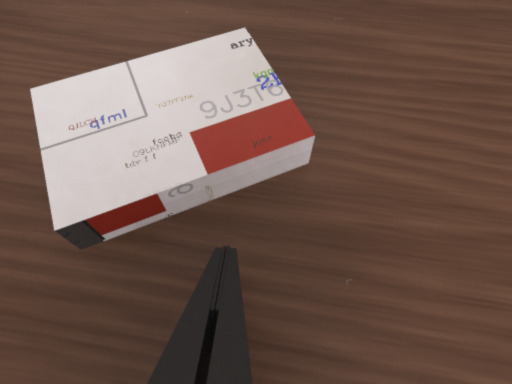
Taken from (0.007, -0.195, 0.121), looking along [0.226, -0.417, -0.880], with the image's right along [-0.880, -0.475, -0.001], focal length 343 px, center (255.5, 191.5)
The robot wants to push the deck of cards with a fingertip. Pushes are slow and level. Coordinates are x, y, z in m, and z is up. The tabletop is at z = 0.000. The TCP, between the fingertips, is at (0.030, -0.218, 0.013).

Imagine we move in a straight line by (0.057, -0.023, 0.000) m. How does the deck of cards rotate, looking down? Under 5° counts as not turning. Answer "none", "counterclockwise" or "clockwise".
clockwise

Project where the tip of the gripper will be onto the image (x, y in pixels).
(130, 144)

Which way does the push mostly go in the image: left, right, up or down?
up

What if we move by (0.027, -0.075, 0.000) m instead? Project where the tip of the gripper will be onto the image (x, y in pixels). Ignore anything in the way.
(261, 83)

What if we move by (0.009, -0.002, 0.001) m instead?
(205, 244)

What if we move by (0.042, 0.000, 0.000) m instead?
(123, 207)
